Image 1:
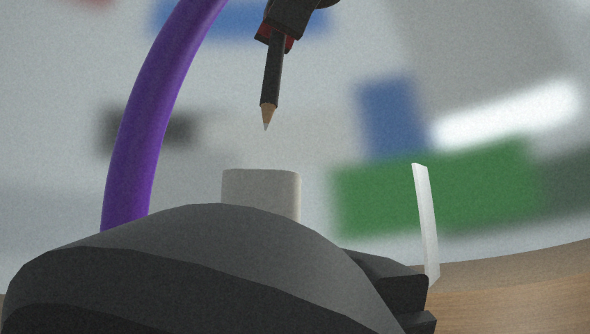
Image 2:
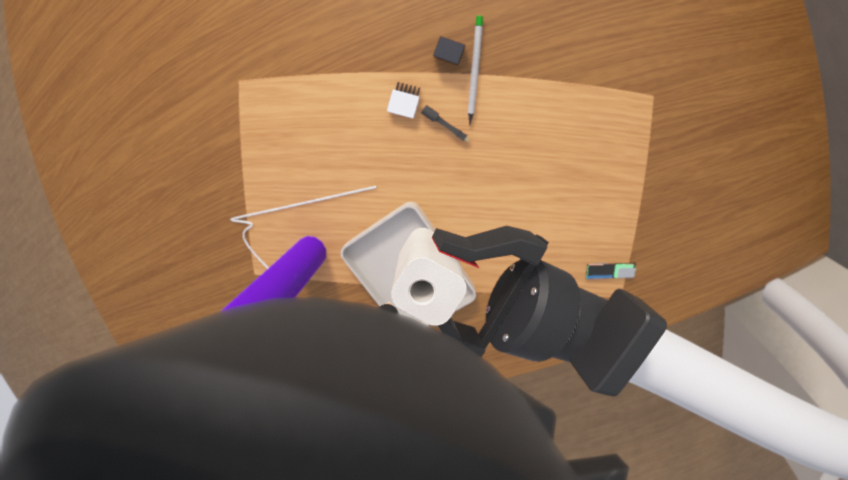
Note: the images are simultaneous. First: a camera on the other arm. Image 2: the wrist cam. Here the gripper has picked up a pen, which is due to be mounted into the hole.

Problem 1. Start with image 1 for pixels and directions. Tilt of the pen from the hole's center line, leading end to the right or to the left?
Left
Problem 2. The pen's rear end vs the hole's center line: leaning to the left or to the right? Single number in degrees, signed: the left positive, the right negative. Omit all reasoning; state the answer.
-3
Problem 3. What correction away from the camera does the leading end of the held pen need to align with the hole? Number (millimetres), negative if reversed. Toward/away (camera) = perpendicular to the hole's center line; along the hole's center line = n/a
-15
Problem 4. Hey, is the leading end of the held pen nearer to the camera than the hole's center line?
No
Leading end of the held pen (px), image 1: (265, 130)
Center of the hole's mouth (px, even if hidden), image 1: (262, 176)
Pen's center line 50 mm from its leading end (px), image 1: (276, 48)
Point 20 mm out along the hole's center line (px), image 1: (264, 132)
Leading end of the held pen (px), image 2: (389, 303)
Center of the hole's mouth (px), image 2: (422, 292)
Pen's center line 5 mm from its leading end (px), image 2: (388, 307)
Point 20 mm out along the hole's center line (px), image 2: (421, 309)
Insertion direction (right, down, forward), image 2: [0.00, -0.25, 0.97]
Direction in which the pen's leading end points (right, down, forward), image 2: [-0.02, -0.20, 0.98]
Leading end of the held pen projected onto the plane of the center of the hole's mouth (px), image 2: (393, 282)
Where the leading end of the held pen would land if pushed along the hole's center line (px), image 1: (262, 181)
